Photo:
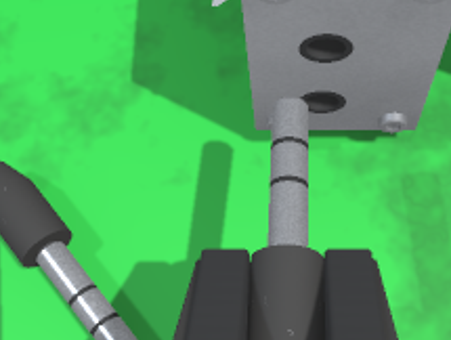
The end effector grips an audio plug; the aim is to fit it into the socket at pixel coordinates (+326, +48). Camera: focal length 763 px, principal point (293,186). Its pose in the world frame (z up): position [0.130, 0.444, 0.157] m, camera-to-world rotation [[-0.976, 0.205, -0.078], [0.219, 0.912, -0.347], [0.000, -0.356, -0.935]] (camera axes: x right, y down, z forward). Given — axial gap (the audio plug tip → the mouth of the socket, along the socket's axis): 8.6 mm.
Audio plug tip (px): (290,103)
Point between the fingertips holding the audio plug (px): (286,273)
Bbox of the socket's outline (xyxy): [306, 38, 345, 58]
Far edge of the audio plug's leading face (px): (291,111)
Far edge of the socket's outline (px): (325,58)
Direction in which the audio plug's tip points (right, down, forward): [0.02, -0.87, 0.50]
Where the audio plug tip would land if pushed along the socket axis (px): (290,60)
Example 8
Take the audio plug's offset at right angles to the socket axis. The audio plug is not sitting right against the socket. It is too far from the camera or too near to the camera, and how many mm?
Too far from the camera, by 3.9 mm.
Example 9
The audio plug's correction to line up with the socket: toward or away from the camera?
Toward
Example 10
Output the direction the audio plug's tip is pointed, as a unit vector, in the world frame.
[-0.23, -0.96, -0.16]
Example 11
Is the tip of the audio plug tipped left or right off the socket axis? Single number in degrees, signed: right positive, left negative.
1
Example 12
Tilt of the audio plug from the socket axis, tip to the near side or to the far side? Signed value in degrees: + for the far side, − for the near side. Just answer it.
9
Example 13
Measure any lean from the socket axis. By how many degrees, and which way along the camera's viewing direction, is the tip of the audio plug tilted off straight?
9° away from the camera
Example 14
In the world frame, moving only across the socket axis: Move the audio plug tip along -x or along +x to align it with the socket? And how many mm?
-x, 6.0 mm
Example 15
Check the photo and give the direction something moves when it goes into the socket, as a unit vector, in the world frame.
[-0.22, -0.98, 0.00]
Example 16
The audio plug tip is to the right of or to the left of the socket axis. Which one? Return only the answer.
Left
